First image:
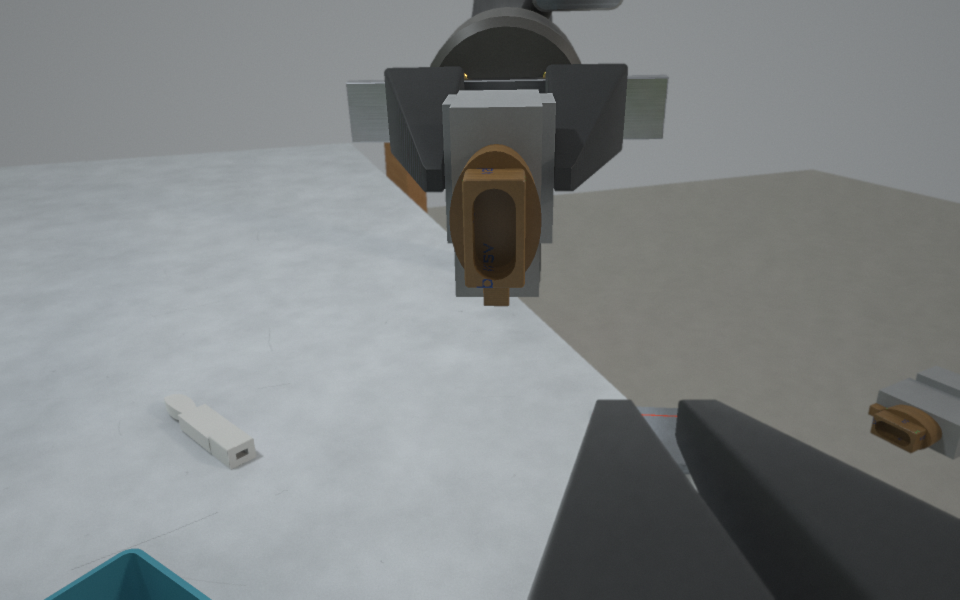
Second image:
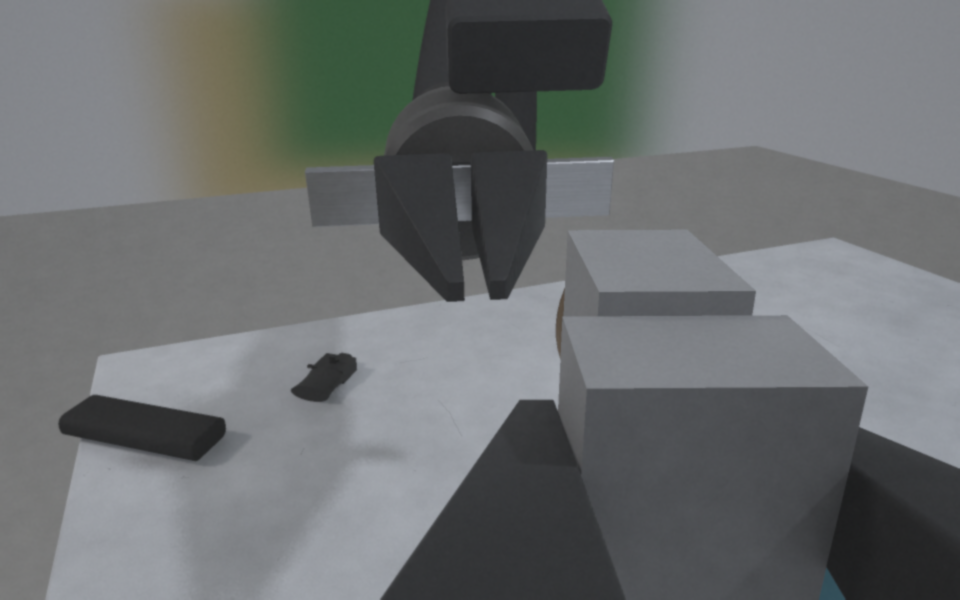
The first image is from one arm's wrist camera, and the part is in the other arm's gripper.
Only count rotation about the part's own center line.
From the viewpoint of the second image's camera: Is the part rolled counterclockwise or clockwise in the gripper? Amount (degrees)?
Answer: 0°
